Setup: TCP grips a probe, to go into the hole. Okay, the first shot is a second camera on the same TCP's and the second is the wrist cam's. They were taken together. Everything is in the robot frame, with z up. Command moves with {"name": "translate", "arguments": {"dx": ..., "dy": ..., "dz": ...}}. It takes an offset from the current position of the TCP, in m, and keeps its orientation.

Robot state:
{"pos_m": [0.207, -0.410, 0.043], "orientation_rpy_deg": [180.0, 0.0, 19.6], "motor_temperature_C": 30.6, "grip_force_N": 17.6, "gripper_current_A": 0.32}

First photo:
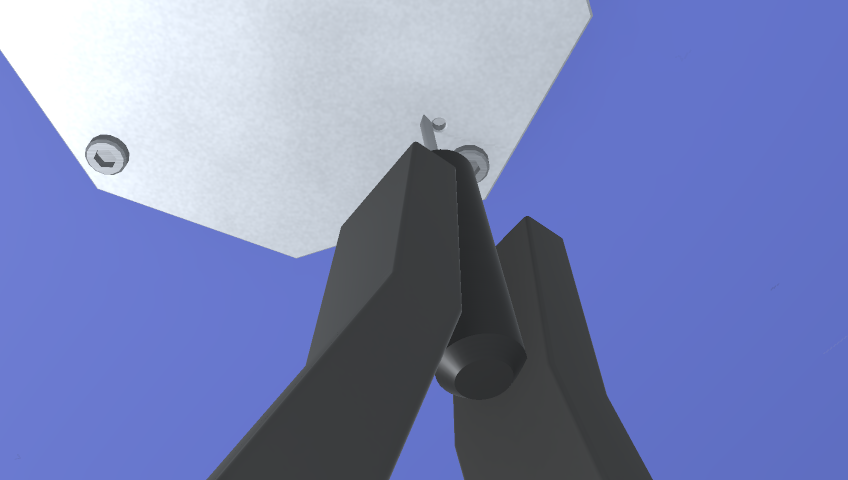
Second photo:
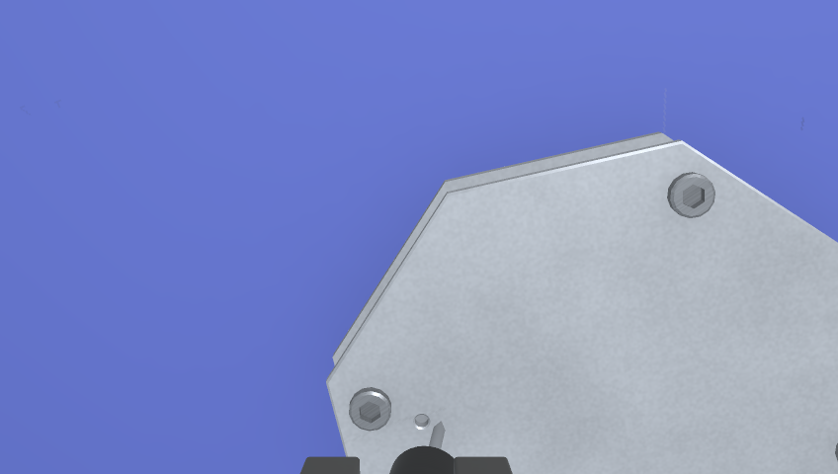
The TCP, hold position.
{"name": "translate", "arguments": {"dx": 0.000, "dy": 0.000, "dz": 0.000}}
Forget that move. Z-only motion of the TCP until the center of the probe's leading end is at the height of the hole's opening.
{"name": "translate", "arguments": {"dx": 0.000, "dy": 0.000, "dz": 0.000}}
